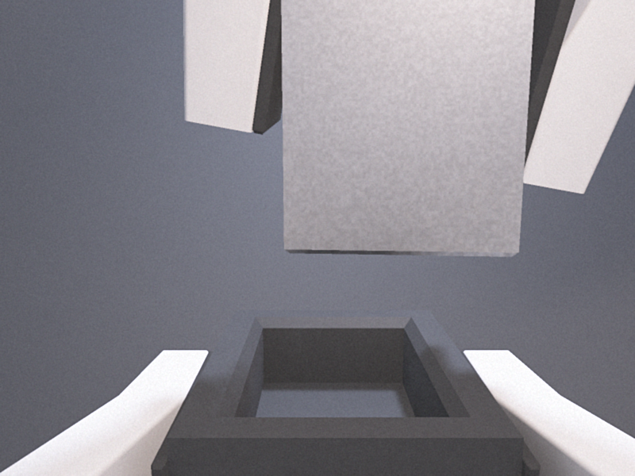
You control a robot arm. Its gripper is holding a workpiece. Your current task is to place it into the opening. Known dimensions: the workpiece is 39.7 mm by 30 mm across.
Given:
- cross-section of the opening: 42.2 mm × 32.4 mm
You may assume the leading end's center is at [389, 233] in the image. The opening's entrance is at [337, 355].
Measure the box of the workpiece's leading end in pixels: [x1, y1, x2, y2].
[289, 219, 511, 256]

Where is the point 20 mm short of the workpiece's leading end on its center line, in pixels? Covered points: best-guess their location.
[392, 111]

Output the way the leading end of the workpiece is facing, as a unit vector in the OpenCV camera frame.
[0.00, 0.99, 0.16]

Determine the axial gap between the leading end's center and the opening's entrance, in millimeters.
24.0

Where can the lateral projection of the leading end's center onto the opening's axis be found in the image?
[337, 228]

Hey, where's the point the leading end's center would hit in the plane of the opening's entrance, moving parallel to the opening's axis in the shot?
[386, 368]

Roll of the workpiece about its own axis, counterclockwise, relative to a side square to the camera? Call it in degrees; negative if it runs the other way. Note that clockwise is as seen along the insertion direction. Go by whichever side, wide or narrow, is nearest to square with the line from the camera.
4

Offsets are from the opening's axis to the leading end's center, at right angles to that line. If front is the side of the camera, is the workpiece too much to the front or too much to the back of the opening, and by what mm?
Too much to the front, 5.6 mm.

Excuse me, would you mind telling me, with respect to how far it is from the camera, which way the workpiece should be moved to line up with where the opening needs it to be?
Farther from the camera

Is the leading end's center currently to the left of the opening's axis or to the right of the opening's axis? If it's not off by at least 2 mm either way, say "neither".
Right

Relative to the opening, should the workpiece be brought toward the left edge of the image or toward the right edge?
It should be brought toward the left edge.

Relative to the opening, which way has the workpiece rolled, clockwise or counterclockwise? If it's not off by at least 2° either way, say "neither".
Clockwise

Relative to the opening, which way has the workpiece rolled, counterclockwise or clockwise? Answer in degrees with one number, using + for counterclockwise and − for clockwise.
-5

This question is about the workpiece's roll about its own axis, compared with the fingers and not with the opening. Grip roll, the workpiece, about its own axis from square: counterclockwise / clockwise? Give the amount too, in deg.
5° clockwise
